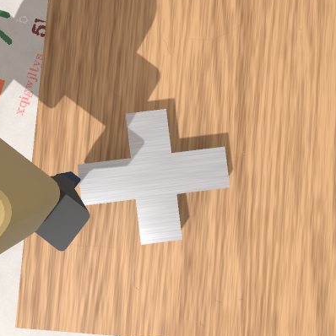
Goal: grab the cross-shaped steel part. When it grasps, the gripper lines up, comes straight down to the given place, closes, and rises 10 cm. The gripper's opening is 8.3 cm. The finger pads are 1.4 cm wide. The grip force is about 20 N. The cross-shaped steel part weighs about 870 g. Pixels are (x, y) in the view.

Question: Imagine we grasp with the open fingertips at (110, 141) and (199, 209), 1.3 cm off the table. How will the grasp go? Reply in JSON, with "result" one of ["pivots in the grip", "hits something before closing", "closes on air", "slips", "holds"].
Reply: {"result": "holds"}
